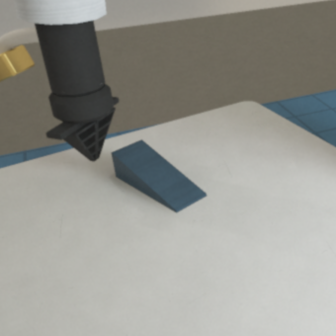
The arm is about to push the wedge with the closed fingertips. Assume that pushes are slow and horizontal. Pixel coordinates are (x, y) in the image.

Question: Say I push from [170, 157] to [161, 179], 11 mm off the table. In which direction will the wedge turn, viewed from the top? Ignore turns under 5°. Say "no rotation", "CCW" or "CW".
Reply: CW
